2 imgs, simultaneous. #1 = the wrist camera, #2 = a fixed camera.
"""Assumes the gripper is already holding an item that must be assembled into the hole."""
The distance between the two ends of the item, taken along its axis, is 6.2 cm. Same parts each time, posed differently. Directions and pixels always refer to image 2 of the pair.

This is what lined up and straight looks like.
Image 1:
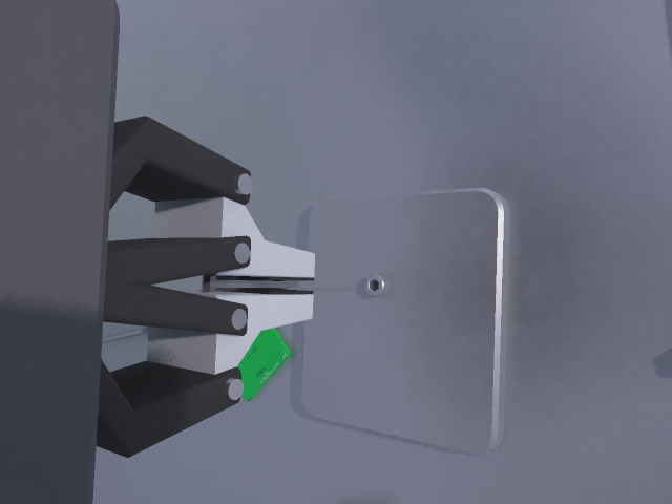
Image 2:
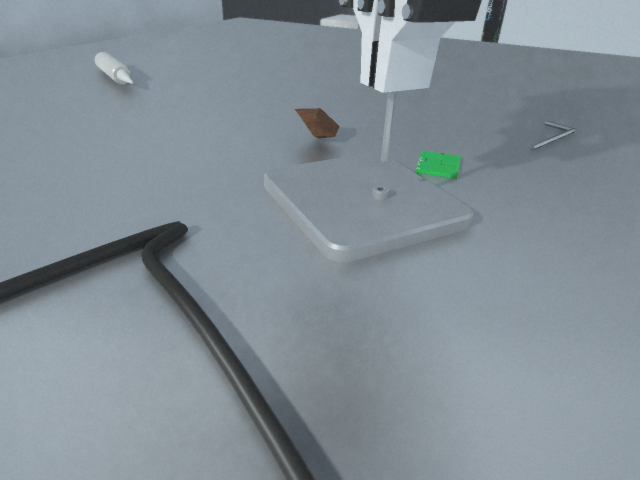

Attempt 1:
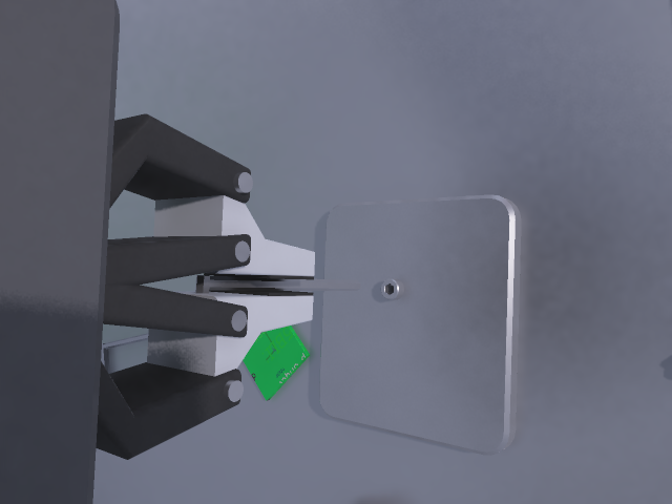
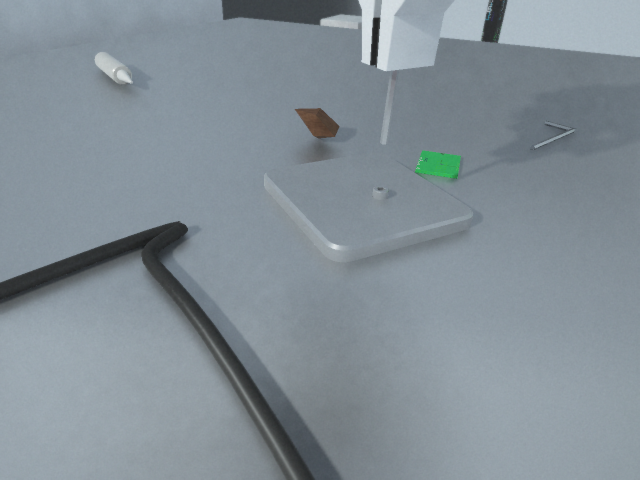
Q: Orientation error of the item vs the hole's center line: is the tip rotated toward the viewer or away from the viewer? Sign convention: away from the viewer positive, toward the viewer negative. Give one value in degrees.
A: -2

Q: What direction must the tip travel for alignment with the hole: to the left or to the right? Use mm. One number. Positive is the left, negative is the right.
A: -1.1

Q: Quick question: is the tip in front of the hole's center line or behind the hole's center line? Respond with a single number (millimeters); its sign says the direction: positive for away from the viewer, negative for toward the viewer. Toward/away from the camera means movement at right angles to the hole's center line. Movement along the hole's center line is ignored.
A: -2.3
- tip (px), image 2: (383,143)
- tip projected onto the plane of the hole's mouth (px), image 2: (378,190)
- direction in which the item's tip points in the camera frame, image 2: [-0.08, 0.85, 0.53]
